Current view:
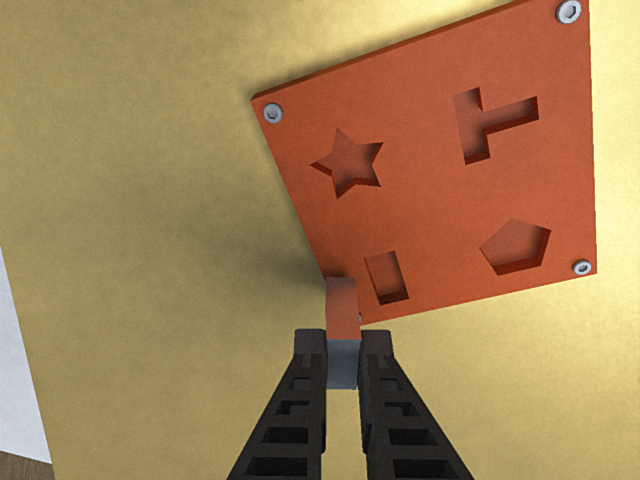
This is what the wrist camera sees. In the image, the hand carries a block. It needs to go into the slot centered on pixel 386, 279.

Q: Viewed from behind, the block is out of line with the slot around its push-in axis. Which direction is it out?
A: Clockwise

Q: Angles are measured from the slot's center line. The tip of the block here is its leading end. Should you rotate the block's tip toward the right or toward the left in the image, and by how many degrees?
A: Toward the right, 2°

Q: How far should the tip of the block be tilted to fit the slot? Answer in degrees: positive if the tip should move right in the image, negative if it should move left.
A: +2°

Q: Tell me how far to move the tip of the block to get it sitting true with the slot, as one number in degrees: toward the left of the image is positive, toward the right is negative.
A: -2°

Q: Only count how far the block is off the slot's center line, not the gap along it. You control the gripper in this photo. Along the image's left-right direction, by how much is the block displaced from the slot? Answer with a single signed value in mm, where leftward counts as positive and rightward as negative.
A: +18.2 mm

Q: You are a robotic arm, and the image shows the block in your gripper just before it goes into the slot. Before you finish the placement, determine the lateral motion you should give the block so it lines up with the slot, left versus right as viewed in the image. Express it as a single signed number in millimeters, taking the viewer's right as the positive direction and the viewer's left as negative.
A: +18.2 mm

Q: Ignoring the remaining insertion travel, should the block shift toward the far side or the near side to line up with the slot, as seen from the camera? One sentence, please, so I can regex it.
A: It should shift toward the near side.

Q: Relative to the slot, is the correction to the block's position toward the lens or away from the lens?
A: Toward the lens

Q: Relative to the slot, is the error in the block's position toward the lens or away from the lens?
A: Away from the lens
